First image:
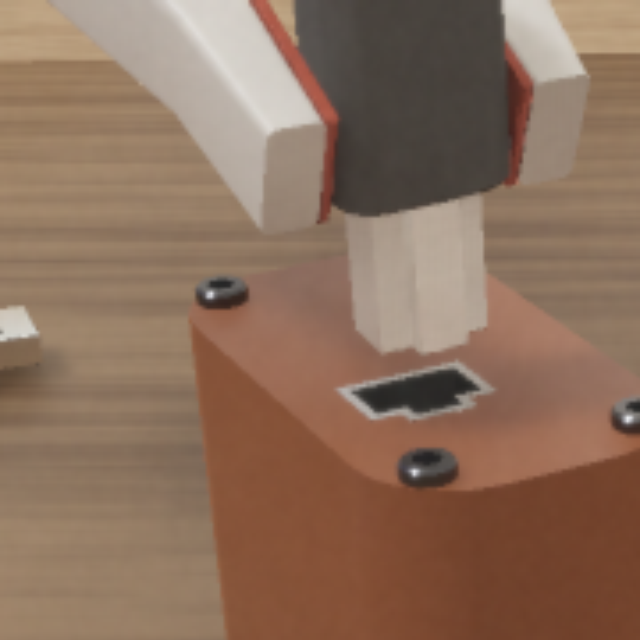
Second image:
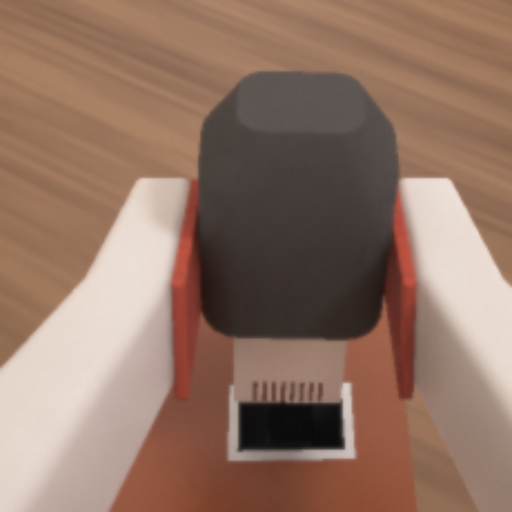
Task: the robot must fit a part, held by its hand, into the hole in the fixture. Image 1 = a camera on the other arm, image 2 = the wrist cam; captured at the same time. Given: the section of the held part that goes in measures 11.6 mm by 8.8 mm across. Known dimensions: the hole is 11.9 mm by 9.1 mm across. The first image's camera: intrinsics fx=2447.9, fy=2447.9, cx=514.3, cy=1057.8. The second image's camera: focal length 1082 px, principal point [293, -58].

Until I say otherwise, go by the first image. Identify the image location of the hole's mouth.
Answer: [416, 390]
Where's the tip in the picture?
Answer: [421, 330]
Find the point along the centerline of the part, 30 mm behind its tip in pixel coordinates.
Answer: [399, 22]
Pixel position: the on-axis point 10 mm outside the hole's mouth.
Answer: [410, 295]
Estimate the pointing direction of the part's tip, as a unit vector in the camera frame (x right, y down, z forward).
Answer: [0.04, 0.75, 0.66]
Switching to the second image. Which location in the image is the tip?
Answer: [287, 376]
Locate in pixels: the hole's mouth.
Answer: [290, 420]
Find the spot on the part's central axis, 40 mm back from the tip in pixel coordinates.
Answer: [300, 110]
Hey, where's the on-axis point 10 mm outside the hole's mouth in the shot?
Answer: [290, 371]
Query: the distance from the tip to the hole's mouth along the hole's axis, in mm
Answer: 7 mm
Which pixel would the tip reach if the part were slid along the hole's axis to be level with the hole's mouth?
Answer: [287, 409]
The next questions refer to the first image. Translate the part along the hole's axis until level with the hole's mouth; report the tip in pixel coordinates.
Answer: [425, 394]
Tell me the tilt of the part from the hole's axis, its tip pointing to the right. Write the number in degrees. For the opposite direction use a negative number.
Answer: +1
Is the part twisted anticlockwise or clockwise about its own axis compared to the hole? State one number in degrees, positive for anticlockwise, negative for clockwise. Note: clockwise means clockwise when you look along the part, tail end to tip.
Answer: -1
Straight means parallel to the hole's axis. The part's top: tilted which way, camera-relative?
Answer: Toward the camera.
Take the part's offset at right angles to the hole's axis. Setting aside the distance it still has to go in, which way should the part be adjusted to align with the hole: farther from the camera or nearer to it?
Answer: Farther
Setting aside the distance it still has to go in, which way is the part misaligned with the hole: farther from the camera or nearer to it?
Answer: Nearer
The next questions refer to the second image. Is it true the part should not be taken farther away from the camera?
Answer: Yes
